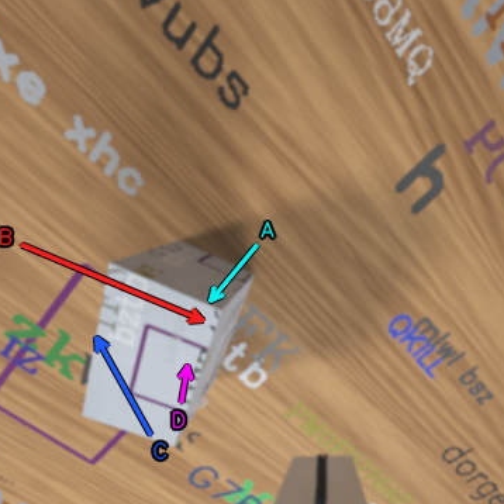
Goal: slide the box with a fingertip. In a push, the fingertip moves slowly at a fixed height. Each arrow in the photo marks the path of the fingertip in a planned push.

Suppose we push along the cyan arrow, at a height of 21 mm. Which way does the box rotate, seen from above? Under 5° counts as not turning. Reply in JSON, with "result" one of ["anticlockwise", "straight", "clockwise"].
{"result": "straight"}
